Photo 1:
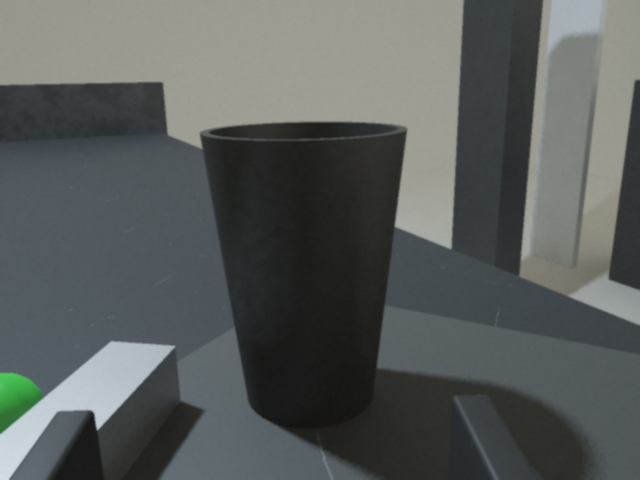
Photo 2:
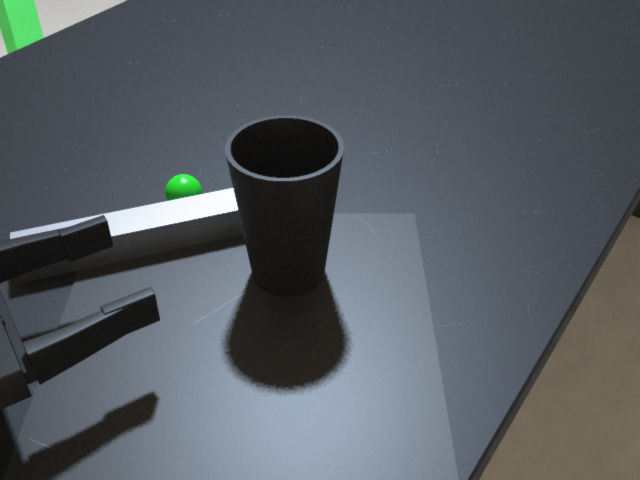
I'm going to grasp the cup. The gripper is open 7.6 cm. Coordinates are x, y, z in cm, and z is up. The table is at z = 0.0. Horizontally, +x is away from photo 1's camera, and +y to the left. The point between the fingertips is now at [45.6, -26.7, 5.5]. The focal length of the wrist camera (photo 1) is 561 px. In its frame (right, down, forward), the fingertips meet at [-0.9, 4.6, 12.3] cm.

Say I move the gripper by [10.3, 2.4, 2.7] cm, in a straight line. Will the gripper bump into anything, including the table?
Yes

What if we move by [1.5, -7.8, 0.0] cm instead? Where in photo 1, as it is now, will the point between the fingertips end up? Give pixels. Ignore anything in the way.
[598, 405]

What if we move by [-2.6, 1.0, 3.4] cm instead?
[195, 371]

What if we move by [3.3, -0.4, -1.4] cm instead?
[301, 417]

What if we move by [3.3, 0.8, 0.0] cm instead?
[258, 375]

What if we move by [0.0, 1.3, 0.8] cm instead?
[215, 420]
